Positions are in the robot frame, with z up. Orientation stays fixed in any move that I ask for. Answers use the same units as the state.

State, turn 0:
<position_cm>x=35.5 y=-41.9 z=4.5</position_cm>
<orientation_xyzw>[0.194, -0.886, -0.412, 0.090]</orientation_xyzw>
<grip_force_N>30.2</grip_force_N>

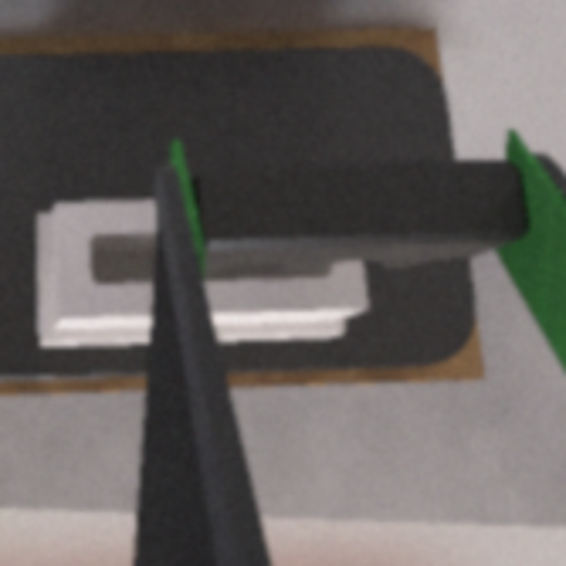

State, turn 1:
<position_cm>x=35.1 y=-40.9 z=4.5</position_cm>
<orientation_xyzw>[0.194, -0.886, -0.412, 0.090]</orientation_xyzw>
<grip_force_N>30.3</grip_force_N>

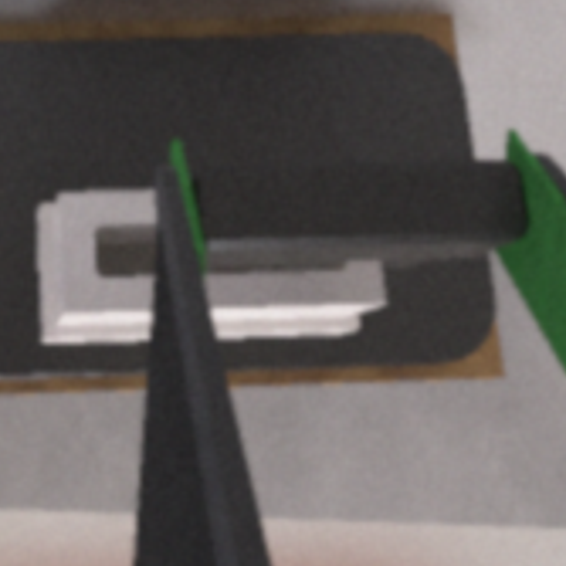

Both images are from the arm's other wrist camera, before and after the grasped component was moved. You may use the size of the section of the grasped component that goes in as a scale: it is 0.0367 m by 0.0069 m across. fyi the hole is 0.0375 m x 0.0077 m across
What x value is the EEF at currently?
35.1
